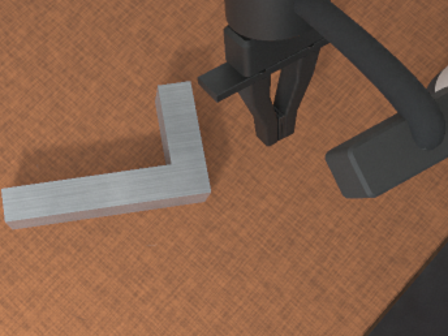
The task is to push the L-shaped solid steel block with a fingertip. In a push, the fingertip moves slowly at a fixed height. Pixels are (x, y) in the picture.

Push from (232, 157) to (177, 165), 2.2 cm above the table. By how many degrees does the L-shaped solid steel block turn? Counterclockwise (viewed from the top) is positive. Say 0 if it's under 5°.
0
